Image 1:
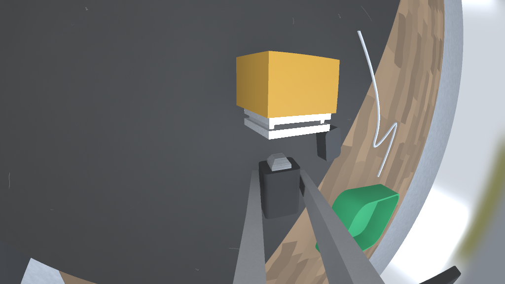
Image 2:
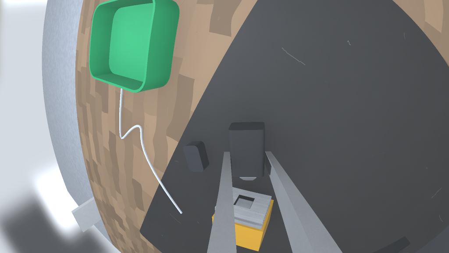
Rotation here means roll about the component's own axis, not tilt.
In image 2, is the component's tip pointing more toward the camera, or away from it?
away
